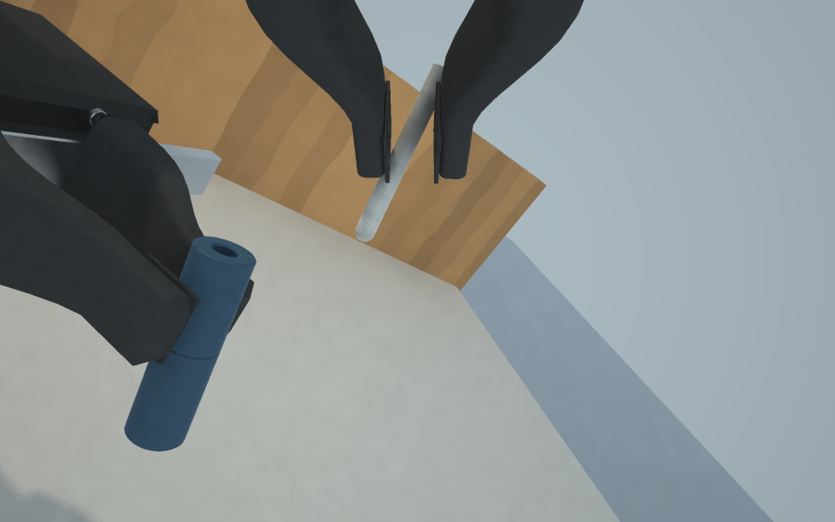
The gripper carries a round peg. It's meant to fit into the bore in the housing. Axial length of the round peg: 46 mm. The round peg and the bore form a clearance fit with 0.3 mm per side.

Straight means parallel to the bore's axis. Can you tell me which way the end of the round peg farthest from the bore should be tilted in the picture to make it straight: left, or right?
Left

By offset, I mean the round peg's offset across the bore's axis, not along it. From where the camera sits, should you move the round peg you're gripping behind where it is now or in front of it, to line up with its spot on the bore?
In front

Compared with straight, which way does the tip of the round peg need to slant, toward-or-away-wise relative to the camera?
Away from the camera

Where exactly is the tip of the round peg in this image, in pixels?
[360, 240]

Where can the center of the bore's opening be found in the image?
[226, 250]

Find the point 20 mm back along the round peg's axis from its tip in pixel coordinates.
[395, 167]

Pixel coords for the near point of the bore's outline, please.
[222, 253]

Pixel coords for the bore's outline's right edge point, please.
[238, 255]

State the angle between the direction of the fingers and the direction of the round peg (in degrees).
54

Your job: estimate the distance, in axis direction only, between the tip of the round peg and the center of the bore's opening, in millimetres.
8.6

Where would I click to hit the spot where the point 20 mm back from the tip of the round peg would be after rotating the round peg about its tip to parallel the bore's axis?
[394, 166]

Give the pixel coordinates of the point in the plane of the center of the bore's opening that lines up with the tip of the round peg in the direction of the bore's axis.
[347, 270]

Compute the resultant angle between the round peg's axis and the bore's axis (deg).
5
